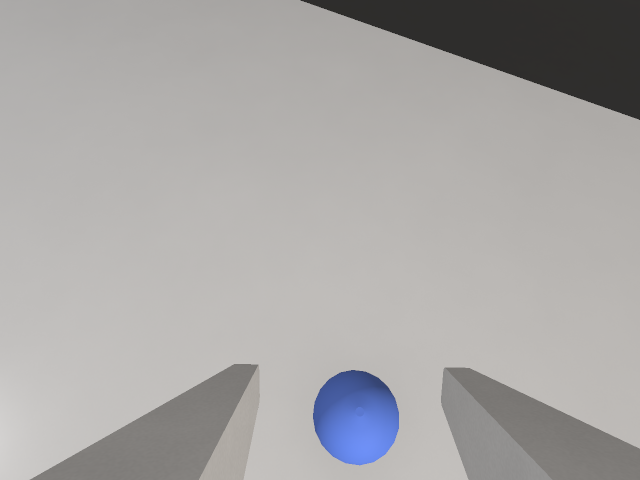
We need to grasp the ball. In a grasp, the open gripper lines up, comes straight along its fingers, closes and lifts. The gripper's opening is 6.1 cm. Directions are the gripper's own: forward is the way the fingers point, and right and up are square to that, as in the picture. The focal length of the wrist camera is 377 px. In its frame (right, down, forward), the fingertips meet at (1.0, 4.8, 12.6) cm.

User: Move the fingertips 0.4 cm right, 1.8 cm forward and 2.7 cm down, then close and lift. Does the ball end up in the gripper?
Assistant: Yes.

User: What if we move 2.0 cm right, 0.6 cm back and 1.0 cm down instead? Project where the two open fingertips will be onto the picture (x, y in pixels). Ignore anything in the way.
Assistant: (319, 419) and (508, 422)

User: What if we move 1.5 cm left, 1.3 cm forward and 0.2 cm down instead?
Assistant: (225, 365) and (390, 368)

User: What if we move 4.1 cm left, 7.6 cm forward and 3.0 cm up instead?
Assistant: (204, 244) and (322, 246)
